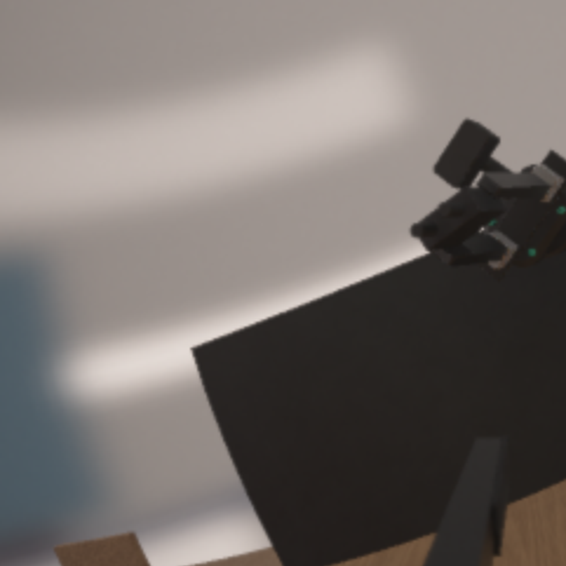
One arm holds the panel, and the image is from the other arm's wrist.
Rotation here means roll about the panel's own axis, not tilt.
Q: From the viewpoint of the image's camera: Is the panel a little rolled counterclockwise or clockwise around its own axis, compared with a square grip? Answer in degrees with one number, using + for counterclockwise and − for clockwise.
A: -19
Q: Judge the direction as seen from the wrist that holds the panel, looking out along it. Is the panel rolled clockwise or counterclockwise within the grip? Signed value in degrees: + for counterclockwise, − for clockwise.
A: 19
